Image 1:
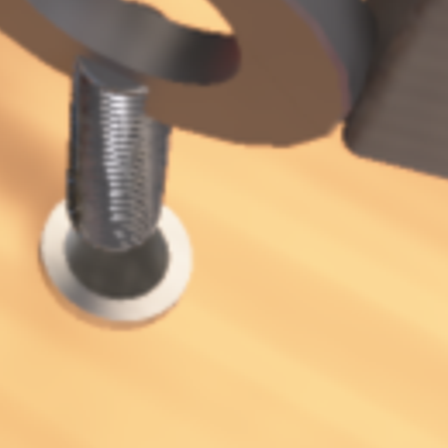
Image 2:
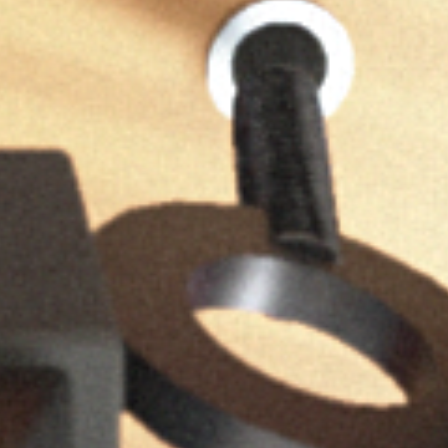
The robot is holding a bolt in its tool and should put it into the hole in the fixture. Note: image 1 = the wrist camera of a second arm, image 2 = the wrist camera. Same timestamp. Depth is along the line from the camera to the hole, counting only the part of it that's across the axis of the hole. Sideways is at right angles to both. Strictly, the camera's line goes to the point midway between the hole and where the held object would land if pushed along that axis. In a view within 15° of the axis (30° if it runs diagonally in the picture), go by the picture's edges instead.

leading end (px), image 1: (113, 208)
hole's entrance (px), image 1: (116, 251)
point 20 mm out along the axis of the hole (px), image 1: (173, 114)
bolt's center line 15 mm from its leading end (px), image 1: (121, 112)
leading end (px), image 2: (276, 102)
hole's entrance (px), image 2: (279, 67)
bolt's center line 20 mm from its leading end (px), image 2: (290, 245)
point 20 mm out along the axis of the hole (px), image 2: (334, 178)
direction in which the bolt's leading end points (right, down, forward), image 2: [0.12, -0.42, 0.90]
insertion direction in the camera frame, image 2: [0.00, -0.34, 0.94]
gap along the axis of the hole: 6.4 mm
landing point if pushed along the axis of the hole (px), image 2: (260, 70)
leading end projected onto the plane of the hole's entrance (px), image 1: (97, 249)
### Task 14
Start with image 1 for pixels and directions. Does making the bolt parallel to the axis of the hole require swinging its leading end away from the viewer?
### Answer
no
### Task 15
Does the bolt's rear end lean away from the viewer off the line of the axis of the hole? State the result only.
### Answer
no
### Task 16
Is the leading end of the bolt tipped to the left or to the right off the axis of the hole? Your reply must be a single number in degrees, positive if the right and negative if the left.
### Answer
6
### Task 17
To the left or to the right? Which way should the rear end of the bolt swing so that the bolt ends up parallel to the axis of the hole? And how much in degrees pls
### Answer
6° right
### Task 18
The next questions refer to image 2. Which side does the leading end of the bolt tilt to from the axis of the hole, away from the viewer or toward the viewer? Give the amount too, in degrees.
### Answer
1° toward
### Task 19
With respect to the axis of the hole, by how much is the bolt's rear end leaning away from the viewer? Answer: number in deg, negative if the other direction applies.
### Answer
1
